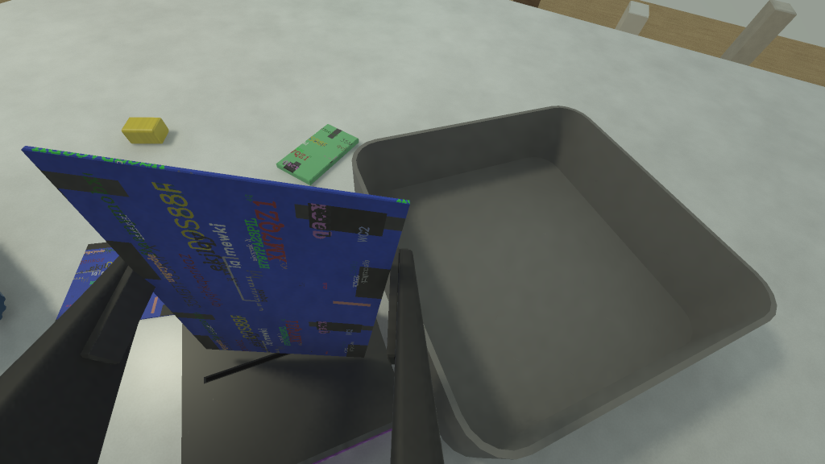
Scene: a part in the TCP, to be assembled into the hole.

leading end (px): x=288, y=352
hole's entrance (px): x=285, y=352
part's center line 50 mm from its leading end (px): x=269, y=287
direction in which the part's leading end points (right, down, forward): [-0.21, 0.60, 0.77]
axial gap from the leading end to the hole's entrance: 5.5 mm
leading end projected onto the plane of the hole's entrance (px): x=292, y=356

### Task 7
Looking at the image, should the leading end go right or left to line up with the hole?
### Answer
left

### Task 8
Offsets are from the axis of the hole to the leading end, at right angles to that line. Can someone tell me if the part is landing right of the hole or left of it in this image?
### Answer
It's landing right of it.

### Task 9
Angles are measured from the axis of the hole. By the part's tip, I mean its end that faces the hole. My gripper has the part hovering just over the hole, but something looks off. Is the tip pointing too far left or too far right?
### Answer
Too far left.

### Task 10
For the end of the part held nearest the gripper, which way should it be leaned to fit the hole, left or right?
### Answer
left

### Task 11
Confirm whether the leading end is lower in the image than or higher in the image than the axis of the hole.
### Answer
lower

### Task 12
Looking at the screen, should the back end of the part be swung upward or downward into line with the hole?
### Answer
downward

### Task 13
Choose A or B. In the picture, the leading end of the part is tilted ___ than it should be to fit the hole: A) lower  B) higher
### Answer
A

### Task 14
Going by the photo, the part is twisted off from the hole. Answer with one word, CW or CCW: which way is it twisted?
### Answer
CW

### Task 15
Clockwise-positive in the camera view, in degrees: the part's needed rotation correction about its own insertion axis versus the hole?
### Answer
-21°
